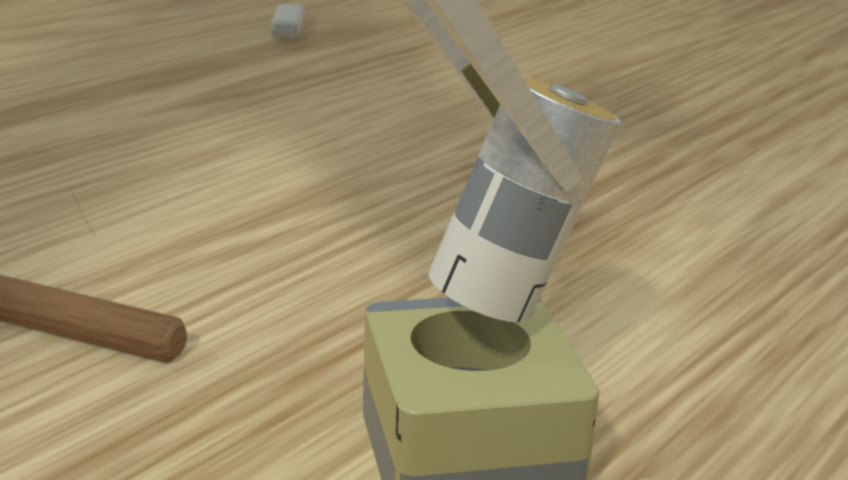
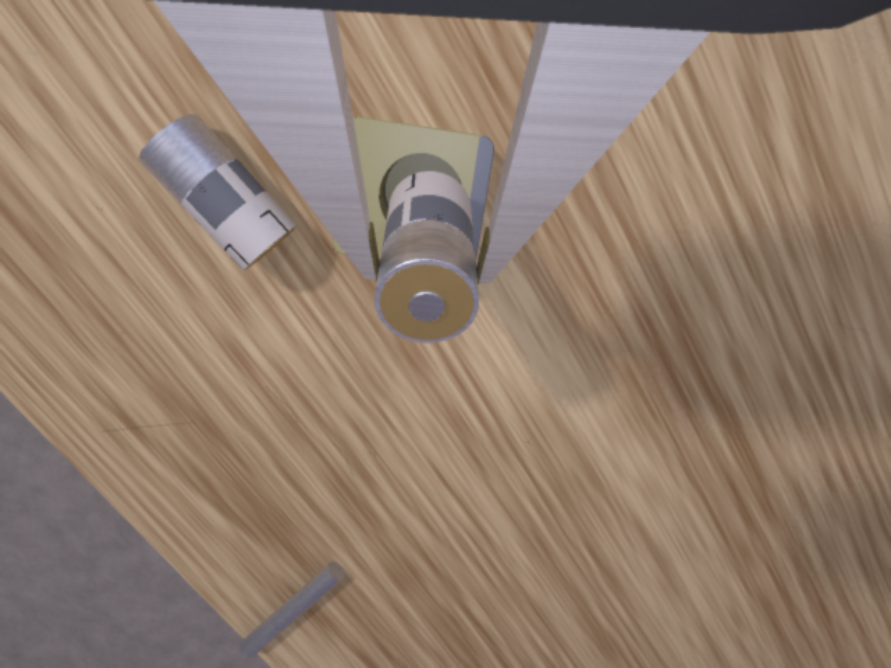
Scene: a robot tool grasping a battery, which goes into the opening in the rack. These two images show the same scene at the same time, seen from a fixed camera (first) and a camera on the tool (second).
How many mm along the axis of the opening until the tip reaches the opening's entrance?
9.7 mm
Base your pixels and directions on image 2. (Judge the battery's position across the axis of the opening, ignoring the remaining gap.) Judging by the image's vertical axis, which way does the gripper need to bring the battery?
Up
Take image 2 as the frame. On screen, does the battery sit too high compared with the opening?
No
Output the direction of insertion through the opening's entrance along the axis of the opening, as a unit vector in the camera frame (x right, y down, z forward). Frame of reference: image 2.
[-0.01, -0.33, 0.94]
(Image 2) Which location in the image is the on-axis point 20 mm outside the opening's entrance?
[419, 204]
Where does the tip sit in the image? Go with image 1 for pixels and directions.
[479, 295]
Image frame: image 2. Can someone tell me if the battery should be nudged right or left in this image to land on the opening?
It should be nudged left.
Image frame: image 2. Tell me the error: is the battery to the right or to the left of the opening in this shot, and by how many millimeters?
To the right, 3.0 millimeters
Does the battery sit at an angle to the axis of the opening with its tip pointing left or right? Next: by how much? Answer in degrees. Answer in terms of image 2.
Right, 0.4°
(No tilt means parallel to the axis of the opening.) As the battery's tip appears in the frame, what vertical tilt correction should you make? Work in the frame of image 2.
Tip tilted down
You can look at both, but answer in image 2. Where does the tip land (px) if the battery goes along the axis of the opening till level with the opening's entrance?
[430, 206]
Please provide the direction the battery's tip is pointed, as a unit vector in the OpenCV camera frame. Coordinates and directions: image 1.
[-0.37, 0.88, 0.29]
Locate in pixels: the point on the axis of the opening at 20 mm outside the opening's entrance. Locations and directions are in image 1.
[476, 262]
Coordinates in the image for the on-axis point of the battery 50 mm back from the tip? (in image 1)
[567, 97]
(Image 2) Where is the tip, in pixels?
[430, 209]
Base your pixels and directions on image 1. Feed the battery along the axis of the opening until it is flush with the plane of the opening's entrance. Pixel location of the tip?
[476, 331]
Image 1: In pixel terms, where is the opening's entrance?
[470, 339]
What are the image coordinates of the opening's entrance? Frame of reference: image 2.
[421, 197]
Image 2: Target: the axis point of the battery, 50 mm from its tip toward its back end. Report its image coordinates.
[426, 304]
